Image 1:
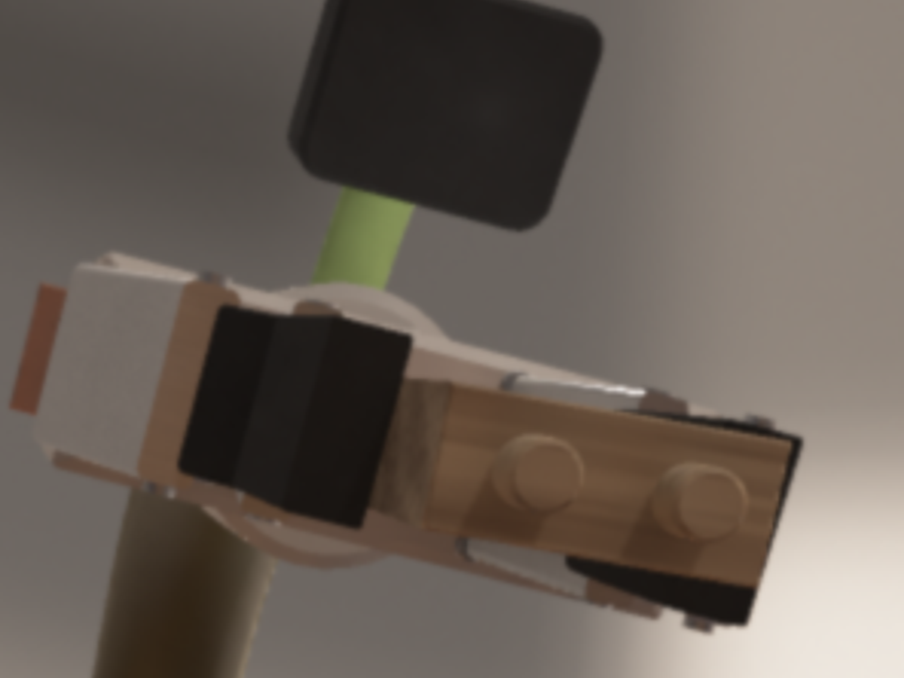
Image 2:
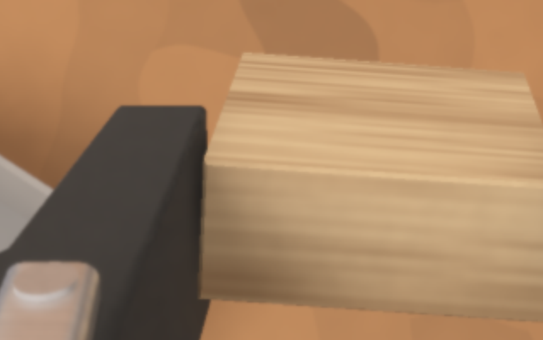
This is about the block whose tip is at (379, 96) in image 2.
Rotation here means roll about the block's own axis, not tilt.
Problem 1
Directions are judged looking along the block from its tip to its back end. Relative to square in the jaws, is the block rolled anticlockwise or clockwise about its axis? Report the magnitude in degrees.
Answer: anticlockwise, 4°
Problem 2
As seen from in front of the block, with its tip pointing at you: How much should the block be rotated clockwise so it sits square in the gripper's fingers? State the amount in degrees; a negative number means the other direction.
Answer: 4
